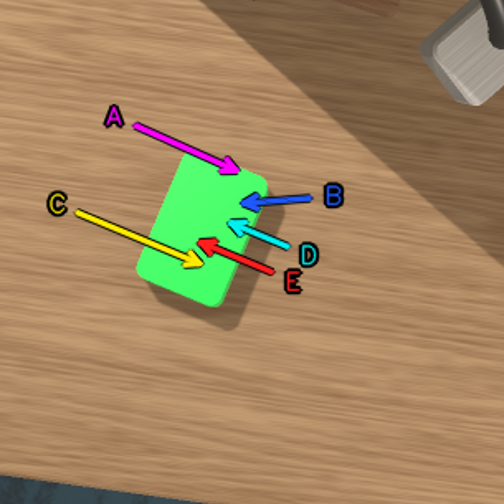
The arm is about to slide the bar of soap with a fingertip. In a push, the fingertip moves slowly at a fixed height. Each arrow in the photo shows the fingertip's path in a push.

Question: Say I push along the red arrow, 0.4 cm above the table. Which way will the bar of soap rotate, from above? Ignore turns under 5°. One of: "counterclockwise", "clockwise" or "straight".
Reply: clockwise
